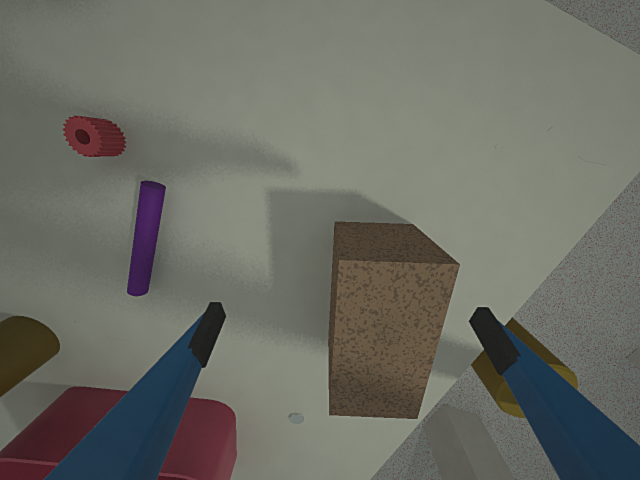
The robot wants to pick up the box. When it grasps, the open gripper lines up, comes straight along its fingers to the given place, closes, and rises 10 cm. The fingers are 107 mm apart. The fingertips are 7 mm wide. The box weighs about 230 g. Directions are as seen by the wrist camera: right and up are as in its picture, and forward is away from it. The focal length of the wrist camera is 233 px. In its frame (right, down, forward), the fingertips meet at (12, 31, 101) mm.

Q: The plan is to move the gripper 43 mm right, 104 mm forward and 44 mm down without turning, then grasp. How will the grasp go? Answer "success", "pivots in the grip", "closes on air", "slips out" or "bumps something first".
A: success

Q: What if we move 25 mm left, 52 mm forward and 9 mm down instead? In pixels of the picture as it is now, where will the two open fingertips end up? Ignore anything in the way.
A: (218, 300) and (381, 303)

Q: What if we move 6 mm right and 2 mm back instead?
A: (235, 310) and (487, 315)

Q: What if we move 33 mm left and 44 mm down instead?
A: (148, 410) and (394, 417)

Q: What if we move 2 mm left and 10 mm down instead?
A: (218, 330) and (466, 336)
